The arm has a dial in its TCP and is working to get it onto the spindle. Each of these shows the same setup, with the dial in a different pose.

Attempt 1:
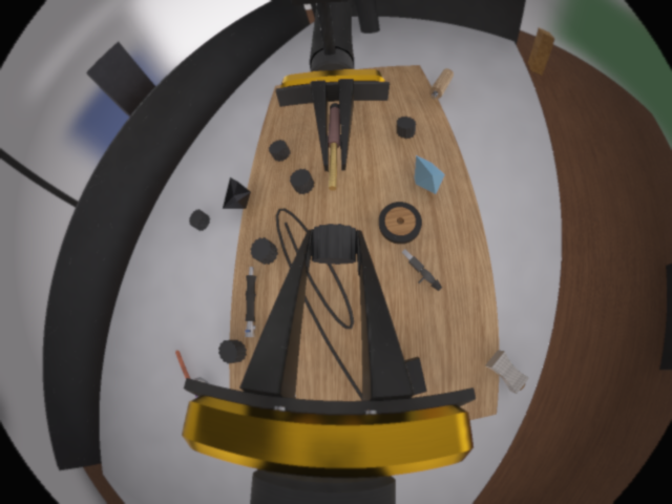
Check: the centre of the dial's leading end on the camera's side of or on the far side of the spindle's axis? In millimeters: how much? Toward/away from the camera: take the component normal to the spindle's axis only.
far side, 9 mm

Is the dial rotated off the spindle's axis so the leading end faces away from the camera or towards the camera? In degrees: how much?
towards, 10°

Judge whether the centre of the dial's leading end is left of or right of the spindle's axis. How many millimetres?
right, 2 mm

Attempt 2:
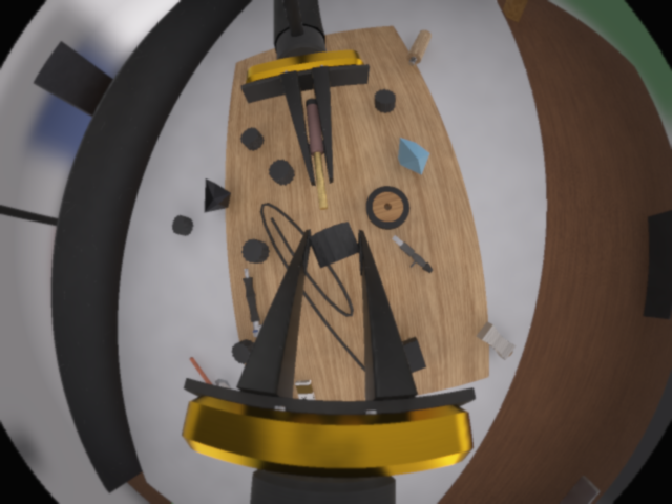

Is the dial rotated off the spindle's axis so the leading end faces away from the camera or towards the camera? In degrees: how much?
towards, 5°

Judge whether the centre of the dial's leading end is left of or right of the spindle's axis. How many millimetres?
right, 1 mm

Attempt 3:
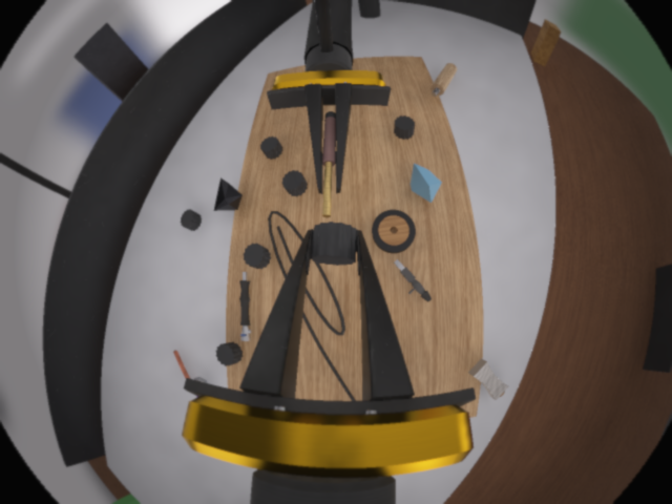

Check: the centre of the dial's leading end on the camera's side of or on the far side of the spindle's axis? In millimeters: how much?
far side, 2 mm

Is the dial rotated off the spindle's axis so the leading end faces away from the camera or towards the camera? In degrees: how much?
0°

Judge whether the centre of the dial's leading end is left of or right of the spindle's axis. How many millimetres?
right, 6 mm

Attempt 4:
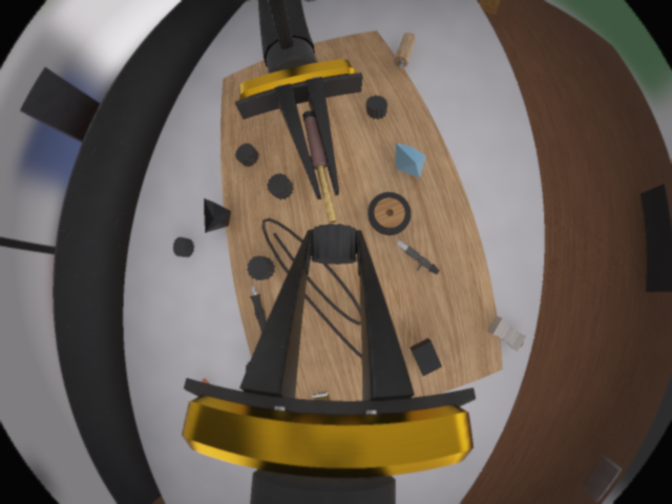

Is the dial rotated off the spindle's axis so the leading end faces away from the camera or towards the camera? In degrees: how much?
away, 1°

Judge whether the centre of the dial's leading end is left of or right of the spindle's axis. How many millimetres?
0 mm

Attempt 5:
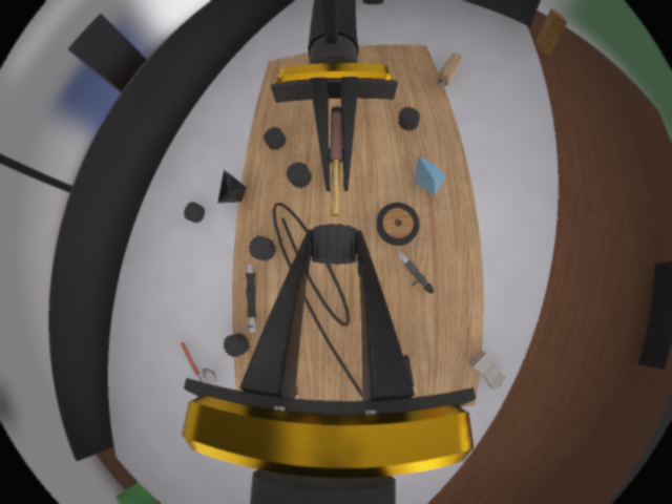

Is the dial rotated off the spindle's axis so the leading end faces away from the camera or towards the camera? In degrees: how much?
0°

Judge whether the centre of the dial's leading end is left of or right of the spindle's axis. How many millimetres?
0 mm

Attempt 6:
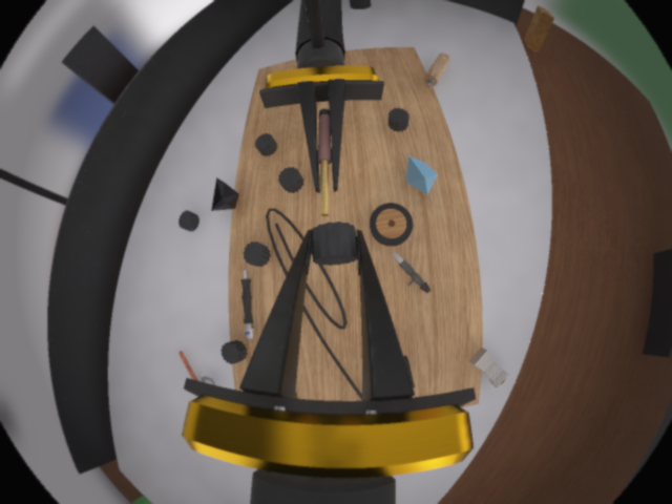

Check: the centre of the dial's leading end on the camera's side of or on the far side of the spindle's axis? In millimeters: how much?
0 mm

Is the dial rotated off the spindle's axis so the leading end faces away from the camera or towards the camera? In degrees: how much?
away, 2°

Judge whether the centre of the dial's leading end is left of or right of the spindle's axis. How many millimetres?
right, 6 mm

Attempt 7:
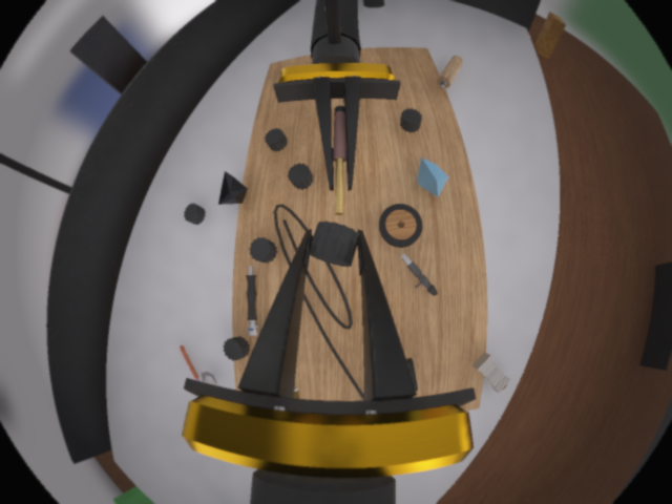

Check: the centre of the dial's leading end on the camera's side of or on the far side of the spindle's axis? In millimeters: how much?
far side, 4 mm

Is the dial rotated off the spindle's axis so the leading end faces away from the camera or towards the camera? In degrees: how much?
0°

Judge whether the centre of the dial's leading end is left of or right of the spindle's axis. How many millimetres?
0 mm
